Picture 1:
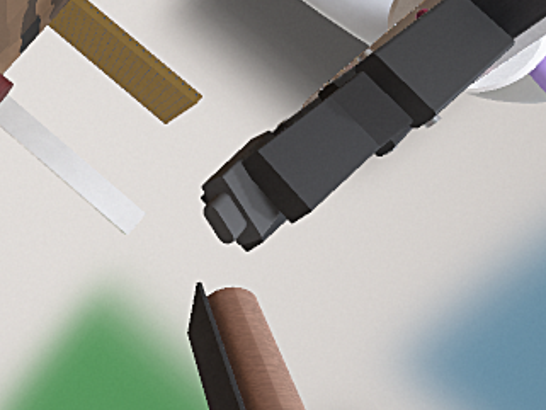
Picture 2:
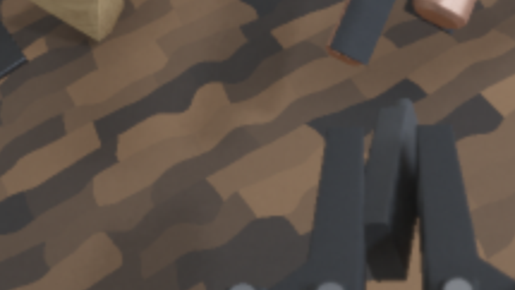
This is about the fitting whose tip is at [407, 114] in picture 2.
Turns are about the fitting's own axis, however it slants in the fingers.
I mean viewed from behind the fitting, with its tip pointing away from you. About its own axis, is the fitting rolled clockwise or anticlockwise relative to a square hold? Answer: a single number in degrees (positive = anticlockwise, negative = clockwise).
13
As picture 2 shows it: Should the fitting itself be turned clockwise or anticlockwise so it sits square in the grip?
clockwise
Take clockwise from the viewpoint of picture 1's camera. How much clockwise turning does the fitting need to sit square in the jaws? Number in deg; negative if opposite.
-13
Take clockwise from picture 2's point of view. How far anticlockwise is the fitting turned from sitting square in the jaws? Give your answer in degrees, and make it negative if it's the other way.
13
